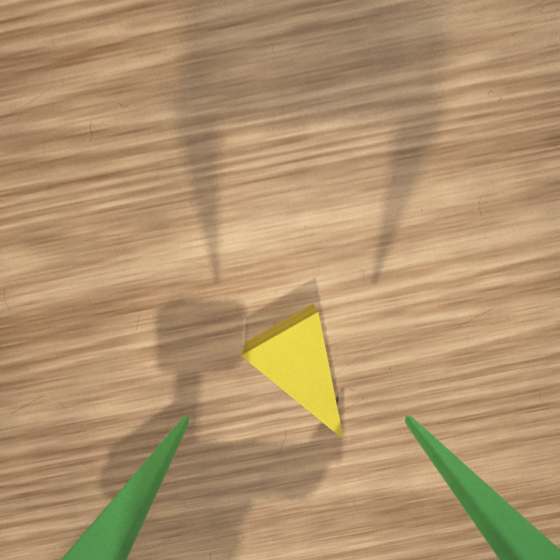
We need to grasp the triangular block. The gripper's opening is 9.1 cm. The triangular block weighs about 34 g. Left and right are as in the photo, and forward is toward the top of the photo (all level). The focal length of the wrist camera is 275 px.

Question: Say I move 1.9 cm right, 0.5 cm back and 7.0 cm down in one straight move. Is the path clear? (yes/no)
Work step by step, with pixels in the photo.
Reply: Path of the gripper's tip: (297, 419) to (317, 359)
Height above the table: 6.1 cm to -0.9 cm
After 6.3 cm, a finger hits the table at (386, 366).
Answer: no
